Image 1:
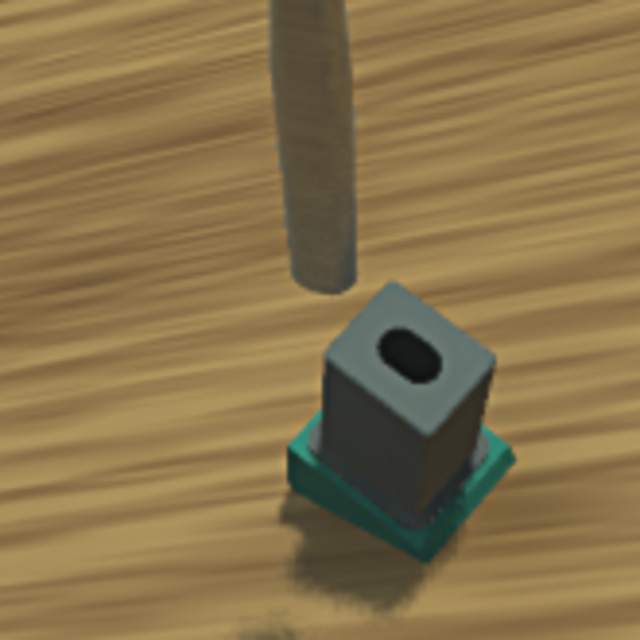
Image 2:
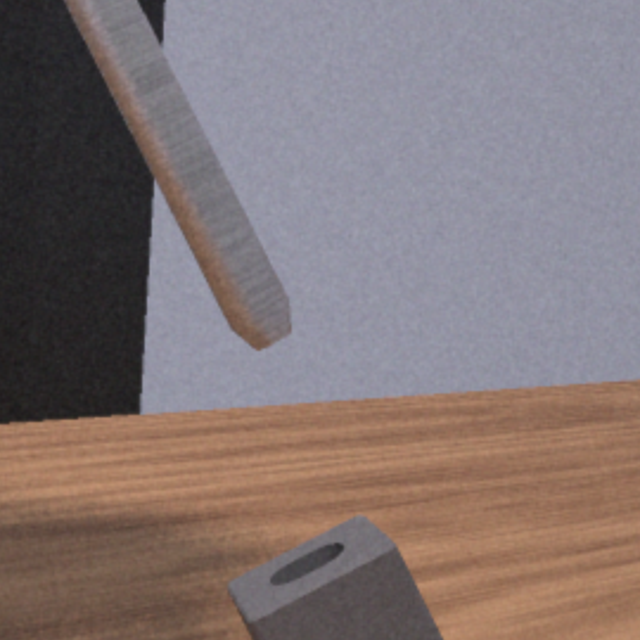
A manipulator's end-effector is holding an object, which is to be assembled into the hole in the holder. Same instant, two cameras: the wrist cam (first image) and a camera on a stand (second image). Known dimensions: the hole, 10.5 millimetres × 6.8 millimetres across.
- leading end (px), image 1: [324, 283]
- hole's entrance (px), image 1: [410, 355]
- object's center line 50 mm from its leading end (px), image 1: [314, 118]
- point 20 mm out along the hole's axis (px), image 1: [417, 299]
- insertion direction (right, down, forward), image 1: [0.08, 0.45, 0.89]
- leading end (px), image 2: [274, 341]
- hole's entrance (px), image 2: [306, 564]
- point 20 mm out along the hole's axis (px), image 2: [236, 423]
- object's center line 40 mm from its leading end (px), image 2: [137, 72]
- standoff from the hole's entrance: 25.4 mm
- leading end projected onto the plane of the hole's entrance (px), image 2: [359, 512]
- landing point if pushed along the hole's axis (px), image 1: [321, 355]

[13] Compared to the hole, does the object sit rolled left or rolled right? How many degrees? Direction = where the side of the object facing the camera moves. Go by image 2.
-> right, 27°

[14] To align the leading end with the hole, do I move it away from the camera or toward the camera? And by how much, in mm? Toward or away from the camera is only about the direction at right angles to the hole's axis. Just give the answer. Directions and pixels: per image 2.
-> toward, 9.4 mm

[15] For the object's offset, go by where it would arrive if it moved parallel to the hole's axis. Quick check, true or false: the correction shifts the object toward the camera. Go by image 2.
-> True

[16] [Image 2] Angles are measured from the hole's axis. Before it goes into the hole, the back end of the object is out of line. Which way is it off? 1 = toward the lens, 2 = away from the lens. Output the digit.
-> 2

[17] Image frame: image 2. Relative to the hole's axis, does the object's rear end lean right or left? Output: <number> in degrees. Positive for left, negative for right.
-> 0

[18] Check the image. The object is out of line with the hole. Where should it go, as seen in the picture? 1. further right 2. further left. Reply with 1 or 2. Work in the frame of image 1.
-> 1

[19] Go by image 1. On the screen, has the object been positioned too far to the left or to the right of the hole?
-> It has been positioned too far to the left.
